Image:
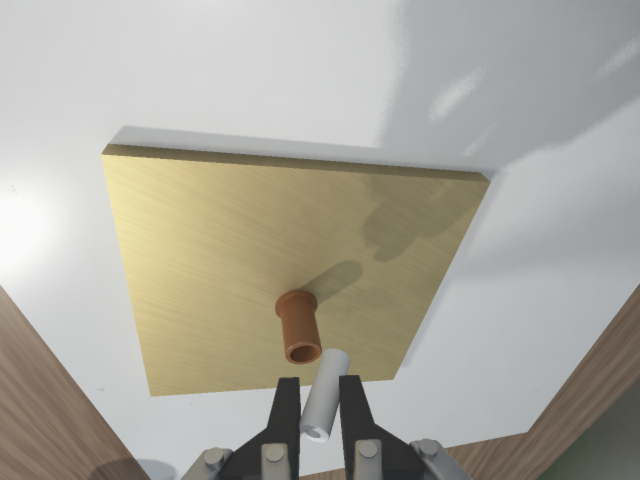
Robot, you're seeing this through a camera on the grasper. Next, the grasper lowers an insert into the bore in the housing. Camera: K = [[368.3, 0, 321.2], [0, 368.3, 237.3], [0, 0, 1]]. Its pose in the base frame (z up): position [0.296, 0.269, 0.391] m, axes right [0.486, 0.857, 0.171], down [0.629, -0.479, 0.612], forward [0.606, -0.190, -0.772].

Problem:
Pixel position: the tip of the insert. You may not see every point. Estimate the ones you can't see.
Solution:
[336, 357]

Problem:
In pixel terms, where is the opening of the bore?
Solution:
[303, 354]

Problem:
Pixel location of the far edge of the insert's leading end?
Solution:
[337, 366]

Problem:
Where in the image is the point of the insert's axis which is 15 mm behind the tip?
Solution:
[325, 394]

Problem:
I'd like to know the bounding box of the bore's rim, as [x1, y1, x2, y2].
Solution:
[290, 345, 317, 362]

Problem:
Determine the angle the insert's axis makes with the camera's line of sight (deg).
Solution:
57

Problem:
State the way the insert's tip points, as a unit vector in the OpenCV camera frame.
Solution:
[0.29, -0.58, 0.76]

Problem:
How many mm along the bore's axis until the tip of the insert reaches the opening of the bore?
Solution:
6.7 mm

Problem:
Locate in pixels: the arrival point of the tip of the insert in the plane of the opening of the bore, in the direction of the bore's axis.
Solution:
[333, 342]

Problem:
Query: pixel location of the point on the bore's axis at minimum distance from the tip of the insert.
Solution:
[306, 369]

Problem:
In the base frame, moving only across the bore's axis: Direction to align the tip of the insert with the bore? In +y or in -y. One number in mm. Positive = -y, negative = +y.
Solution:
12.2

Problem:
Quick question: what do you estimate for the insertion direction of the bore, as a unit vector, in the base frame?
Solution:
[0.00, 0.00, -1.00]

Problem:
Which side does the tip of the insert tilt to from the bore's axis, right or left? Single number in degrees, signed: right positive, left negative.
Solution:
26

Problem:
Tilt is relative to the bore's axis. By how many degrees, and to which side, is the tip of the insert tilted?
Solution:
26° to the right

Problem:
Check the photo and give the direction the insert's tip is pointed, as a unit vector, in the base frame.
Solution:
[0.23, 0.38, -0.89]

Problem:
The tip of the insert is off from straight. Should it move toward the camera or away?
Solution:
toward

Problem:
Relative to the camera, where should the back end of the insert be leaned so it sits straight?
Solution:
Away from the camera

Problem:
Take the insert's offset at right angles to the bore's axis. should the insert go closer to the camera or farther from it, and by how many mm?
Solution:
farther from the camera, 3.4 mm

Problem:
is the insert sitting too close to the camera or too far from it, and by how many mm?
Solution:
too close to the camera, 3.4 mm

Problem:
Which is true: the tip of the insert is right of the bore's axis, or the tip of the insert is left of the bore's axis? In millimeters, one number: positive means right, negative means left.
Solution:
11.8

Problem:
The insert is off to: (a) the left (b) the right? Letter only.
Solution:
b

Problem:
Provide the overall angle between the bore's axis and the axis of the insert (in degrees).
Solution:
27
